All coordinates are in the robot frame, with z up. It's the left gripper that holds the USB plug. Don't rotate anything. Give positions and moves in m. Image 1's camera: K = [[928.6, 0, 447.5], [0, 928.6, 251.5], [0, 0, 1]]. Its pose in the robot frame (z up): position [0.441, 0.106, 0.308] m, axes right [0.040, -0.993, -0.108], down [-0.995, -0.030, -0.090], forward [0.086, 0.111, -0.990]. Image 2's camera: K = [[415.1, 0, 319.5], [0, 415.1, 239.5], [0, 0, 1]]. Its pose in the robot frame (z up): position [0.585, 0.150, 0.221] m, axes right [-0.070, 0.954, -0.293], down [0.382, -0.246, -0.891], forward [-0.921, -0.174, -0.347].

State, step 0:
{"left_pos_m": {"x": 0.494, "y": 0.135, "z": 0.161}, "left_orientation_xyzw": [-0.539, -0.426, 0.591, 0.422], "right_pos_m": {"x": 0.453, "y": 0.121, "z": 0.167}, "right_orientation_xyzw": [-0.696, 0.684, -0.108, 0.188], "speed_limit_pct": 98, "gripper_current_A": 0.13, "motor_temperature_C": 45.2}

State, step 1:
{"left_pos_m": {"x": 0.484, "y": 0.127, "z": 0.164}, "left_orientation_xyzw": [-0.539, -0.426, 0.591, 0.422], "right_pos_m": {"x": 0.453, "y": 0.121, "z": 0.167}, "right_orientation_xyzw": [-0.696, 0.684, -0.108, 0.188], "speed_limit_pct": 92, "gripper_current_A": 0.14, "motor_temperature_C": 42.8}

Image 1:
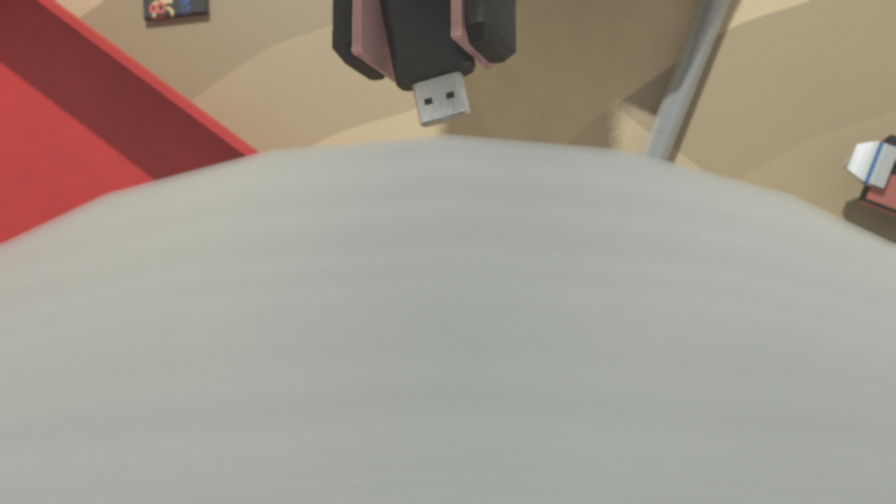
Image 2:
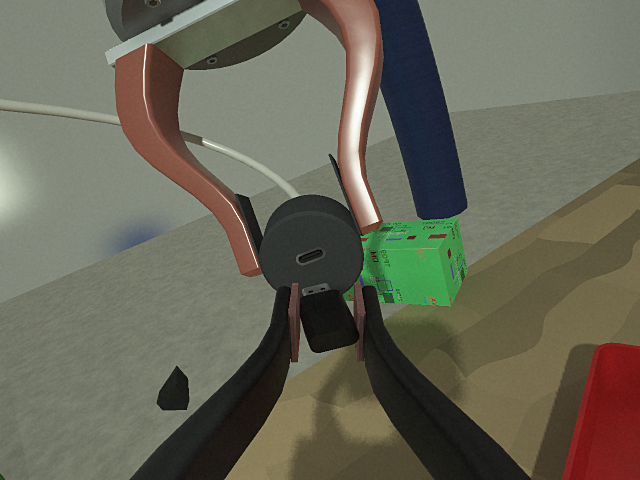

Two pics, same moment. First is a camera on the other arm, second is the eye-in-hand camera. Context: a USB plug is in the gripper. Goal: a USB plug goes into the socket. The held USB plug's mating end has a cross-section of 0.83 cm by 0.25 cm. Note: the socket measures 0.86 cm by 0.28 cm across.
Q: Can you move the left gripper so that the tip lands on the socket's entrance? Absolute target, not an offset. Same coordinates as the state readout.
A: {"x": 0.471, "y": 0.126, "z": 0.169}
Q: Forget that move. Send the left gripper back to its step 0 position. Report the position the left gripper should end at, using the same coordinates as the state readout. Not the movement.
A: {"x": 0.494, "y": 0.135, "z": 0.161}
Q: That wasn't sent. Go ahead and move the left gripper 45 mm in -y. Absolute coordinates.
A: {"x": 0.484, "y": 0.082, "z": 0.164}
